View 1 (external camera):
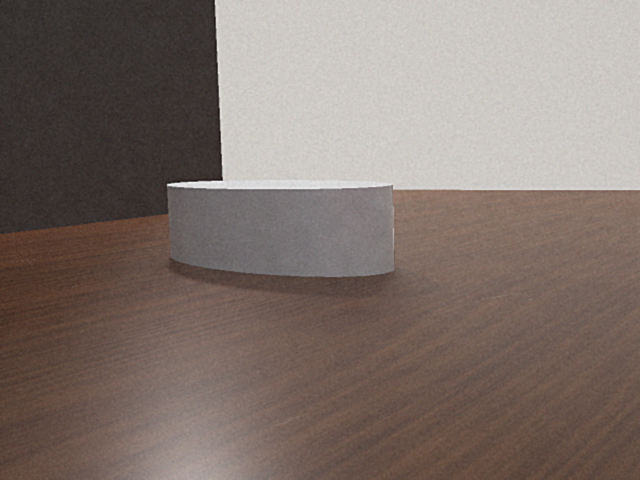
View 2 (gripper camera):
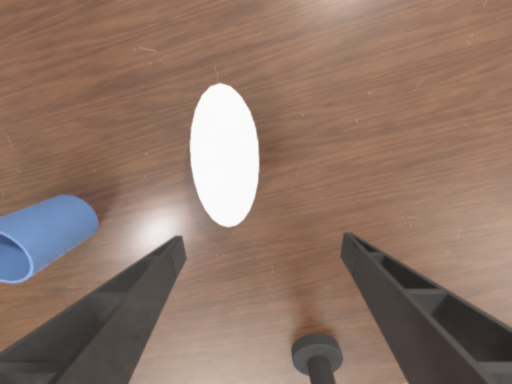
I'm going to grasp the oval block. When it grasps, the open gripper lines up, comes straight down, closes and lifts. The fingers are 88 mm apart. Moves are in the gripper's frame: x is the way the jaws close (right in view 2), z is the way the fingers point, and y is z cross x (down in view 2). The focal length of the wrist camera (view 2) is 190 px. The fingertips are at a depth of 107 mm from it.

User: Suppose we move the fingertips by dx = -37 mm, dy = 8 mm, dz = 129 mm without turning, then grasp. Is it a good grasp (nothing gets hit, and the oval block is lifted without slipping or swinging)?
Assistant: Yes
